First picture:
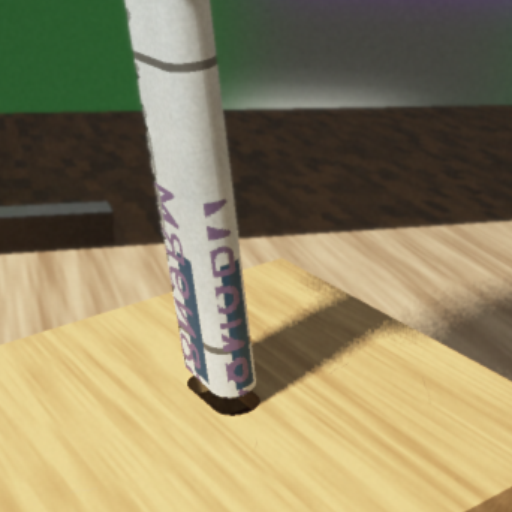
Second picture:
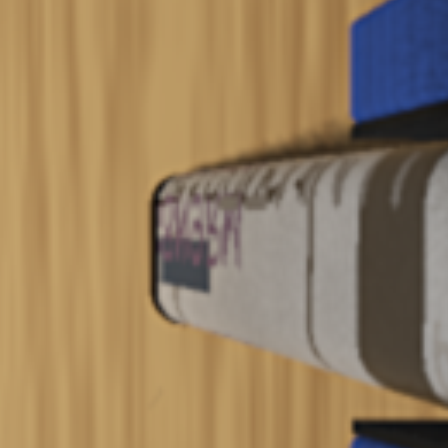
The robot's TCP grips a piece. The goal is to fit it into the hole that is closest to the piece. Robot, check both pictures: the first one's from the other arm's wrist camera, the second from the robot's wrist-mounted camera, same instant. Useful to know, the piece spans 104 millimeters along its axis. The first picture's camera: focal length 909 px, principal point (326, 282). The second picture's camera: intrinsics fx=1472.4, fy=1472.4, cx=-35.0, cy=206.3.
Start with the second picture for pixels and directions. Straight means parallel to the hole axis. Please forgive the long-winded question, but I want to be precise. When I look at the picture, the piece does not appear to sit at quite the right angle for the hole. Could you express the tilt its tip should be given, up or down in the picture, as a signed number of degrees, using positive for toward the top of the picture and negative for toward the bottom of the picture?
-2°

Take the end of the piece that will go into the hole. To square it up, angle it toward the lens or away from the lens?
Toward the lens

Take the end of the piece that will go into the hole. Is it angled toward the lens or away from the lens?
Away from the lens
